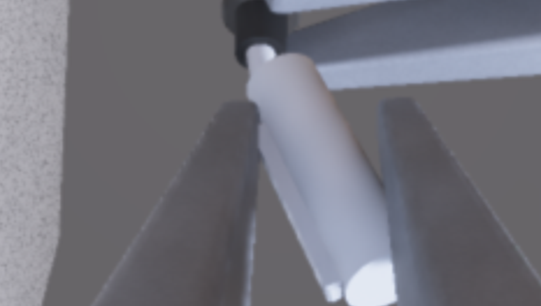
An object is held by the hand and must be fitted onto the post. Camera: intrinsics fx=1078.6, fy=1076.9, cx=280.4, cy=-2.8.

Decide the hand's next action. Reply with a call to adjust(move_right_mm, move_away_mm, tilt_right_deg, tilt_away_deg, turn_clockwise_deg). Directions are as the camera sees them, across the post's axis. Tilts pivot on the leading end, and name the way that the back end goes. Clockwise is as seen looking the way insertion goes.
adjust(-3.6, 4.6, -21, 3, 0)
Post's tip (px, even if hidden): (259, 80)
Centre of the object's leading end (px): (281, 80)
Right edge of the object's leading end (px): (315, 71)
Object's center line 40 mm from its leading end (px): (380, 268)
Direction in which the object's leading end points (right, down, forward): [-0.35, -0.61, 0.71]
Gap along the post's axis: 4.0 mm
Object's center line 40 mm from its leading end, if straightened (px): (280, 291)
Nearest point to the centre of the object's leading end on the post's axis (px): (259, 98)
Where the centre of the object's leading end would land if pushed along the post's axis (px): (281, 63)
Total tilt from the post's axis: 21°
